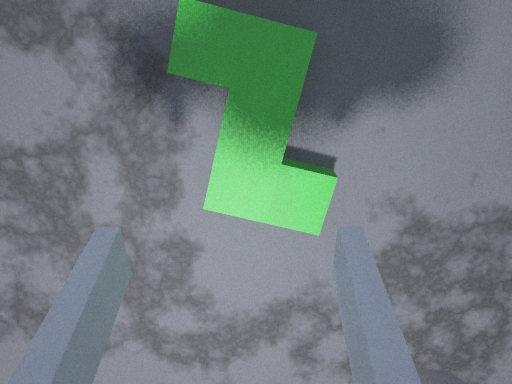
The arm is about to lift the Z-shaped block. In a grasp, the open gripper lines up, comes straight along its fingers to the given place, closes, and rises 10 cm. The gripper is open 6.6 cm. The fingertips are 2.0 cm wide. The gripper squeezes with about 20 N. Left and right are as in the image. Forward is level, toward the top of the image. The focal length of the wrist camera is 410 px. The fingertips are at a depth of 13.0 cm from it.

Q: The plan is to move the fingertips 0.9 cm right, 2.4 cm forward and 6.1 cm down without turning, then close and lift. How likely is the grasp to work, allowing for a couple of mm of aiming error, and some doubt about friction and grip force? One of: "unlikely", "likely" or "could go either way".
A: could go either way

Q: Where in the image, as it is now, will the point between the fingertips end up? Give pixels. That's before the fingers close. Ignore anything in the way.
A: [259, 135]

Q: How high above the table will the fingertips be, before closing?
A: 1.4 cm
